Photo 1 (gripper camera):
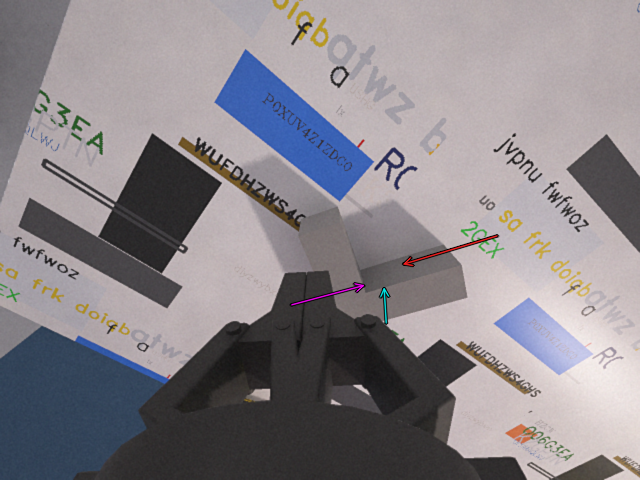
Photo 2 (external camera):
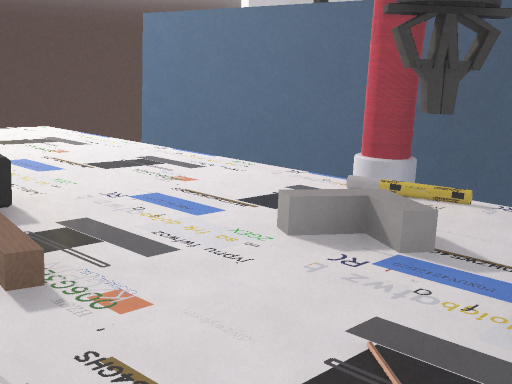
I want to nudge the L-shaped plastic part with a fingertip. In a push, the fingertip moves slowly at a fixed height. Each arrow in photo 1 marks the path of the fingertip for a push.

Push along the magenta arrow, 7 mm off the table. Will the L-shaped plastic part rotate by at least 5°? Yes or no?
Yes

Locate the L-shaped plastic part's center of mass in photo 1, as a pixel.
(370, 276)
